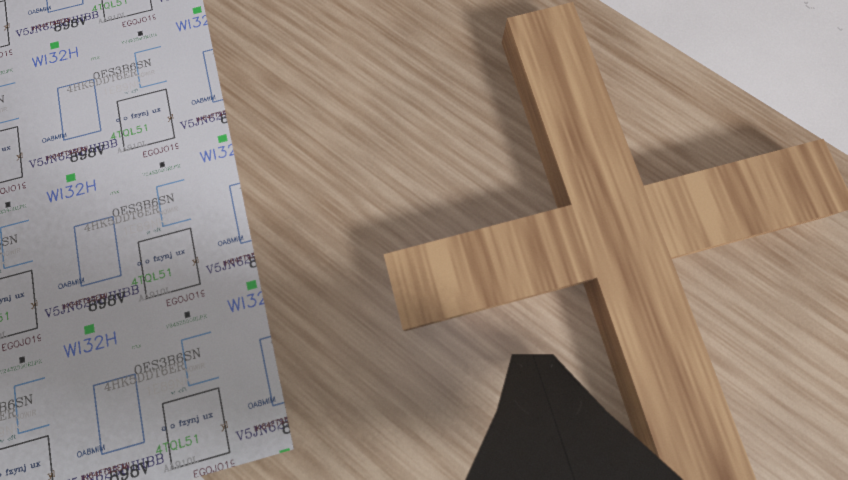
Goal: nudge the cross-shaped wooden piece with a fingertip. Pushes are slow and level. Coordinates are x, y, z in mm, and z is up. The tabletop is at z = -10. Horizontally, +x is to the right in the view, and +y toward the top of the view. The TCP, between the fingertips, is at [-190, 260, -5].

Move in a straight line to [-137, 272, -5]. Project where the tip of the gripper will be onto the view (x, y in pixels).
[698, 320]

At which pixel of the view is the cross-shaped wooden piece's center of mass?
[612, 235]

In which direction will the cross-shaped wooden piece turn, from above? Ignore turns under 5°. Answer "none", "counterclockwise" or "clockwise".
counterclockwise

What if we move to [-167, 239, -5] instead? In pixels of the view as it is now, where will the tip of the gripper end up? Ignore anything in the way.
[612, 433]

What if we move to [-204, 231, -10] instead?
[485, 457]
